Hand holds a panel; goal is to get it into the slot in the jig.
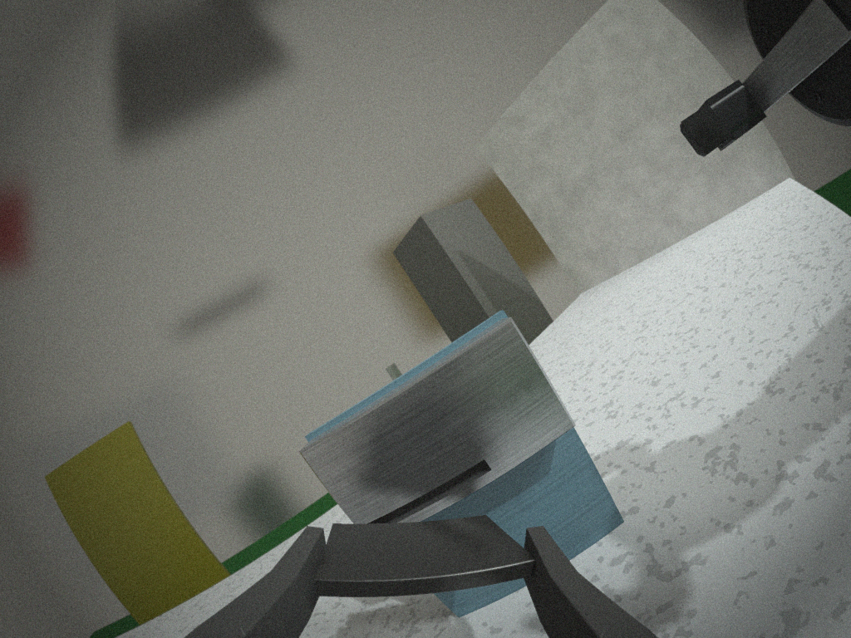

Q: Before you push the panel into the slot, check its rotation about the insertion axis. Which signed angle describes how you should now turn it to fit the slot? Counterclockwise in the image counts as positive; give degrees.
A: +32°

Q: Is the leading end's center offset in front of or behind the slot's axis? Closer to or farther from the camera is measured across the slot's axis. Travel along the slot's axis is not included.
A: behind

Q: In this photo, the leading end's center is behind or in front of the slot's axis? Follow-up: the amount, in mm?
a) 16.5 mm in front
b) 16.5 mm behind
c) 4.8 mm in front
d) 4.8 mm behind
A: d

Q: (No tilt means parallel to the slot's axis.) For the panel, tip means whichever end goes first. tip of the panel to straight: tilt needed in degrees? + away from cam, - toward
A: -13°

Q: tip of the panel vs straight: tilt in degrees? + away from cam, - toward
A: +13°

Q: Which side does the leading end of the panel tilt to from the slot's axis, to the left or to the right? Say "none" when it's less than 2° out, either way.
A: left

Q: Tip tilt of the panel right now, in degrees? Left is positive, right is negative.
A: +9°
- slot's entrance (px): [426, 500]
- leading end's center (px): [411, 528]
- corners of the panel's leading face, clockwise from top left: [332, 523], [485, 514], [485, 527], [333, 536]
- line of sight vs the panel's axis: 22°
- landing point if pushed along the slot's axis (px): [413, 508]
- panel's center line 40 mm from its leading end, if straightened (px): [404, 596]
